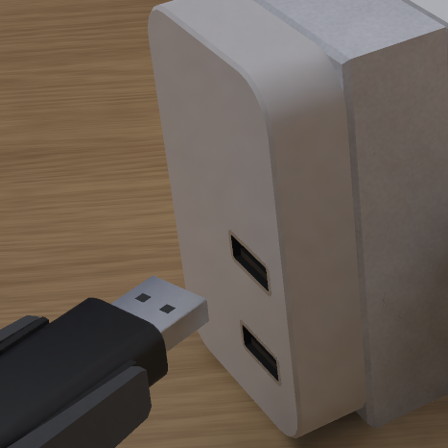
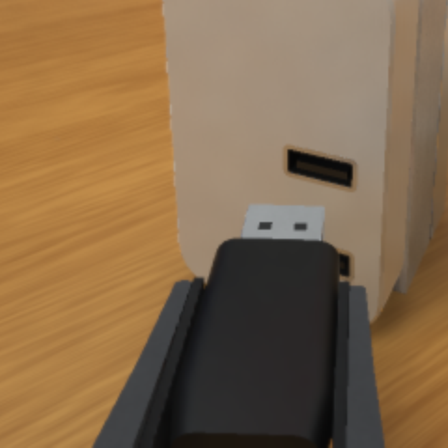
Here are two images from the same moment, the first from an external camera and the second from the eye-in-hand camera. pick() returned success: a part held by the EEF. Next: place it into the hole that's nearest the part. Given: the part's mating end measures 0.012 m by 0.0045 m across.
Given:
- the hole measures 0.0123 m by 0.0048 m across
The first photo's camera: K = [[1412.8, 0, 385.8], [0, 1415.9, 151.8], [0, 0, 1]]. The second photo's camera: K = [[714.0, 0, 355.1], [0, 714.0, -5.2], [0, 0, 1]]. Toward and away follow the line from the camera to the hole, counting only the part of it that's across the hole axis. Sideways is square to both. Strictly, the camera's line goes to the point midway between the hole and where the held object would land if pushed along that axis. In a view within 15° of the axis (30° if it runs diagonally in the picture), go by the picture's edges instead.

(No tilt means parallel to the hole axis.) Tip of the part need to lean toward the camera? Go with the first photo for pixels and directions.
Yes

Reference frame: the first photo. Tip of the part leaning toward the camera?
No

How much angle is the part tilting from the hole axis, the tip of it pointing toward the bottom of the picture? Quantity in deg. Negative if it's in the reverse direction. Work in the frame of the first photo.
-11

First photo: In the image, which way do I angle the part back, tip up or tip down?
Tip down

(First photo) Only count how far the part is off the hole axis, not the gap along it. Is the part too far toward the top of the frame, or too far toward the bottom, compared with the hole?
Too far toward the bottom

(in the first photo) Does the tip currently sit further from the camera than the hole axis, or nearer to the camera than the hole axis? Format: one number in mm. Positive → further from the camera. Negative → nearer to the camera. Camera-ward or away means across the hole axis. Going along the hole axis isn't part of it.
1.0
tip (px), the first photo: (181, 297)
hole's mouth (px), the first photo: (249, 262)
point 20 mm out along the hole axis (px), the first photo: (138, 306)
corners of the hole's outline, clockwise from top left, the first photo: (230, 233), (266, 268), (269, 292), (233, 257)
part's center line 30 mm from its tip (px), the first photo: (40, 396)
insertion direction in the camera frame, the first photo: [0.84, -0.31, 0.45]
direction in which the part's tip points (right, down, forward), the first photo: [0.59, -0.41, 0.69]
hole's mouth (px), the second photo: (319, 168)
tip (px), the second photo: (286, 216)
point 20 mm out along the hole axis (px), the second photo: (264, 236)
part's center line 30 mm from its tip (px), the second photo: (261, 367)
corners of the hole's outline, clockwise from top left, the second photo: (287, 148), (352, 163), (352, 188), (287, 172)
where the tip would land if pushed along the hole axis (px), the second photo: (319, 175)
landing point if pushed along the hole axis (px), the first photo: (250, 269)

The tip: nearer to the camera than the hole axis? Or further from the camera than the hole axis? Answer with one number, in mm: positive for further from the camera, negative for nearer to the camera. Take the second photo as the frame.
1.3
